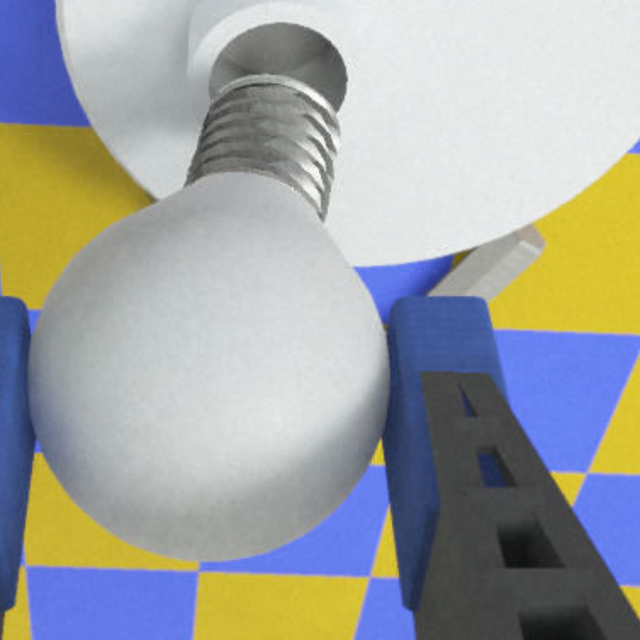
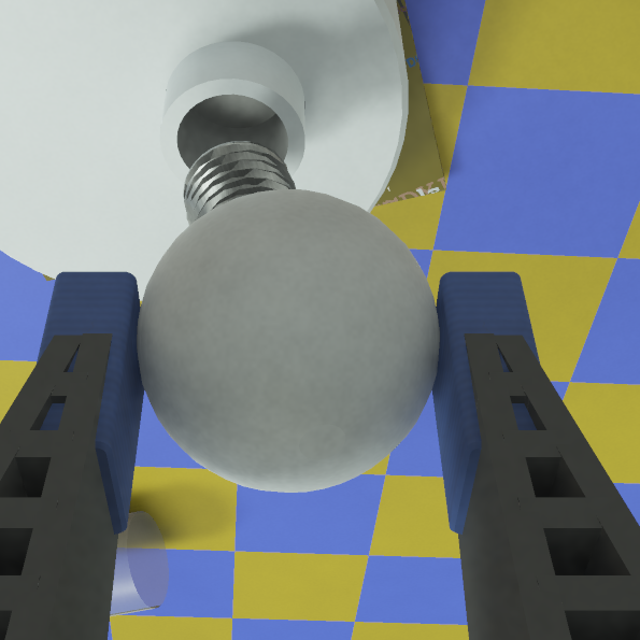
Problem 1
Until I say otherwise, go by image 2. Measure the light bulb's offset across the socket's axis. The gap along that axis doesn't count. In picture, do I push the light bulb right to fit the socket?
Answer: No
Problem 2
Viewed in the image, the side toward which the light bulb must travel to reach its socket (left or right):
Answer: Left
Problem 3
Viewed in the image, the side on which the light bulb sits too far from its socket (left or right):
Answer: Right
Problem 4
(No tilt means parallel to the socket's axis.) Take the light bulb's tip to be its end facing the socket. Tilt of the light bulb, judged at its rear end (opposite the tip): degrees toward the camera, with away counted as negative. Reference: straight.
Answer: 8.9°
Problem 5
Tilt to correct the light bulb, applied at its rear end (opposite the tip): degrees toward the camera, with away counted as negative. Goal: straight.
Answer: -8.9°
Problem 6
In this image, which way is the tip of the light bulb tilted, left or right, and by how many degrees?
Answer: Left, 11.1 degrees
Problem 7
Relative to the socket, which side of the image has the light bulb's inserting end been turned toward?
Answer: Left
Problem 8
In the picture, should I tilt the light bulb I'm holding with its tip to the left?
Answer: No
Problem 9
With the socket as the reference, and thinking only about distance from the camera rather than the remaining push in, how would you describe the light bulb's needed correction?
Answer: Closer to the camera
